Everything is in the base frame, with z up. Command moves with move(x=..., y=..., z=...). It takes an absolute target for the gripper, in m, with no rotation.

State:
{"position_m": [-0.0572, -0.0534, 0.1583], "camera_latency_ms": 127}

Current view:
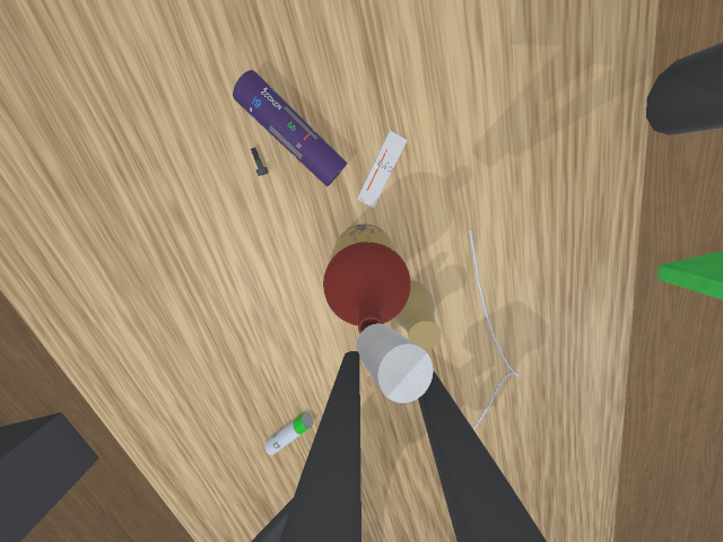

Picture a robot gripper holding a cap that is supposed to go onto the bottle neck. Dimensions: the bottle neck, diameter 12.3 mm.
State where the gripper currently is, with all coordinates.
[-0.0572, -0.0534, 0.1583]

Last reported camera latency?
127 ms

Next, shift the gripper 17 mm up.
move(x=-0.0572, y=-0.0534, z=0.1753)
